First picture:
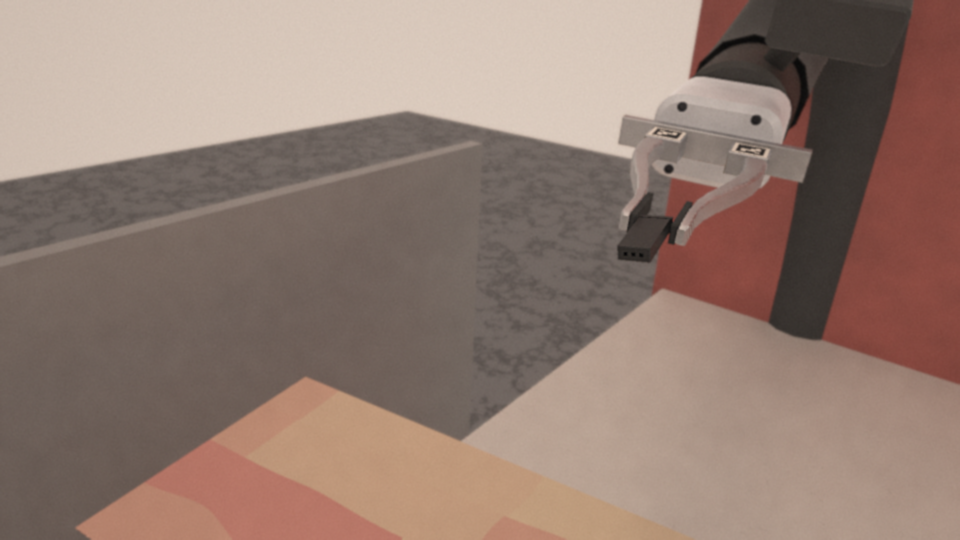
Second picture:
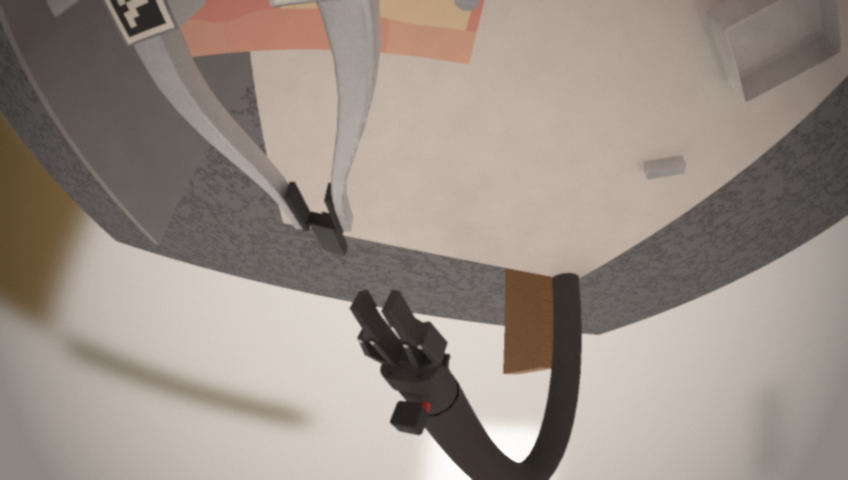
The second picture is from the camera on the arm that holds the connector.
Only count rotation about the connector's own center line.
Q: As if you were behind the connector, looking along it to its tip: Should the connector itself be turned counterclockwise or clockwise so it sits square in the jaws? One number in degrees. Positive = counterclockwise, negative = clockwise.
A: 11.1

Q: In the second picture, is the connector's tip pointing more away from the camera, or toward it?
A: Away

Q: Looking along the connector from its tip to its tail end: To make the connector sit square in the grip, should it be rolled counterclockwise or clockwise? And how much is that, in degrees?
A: 11.1° clockwise
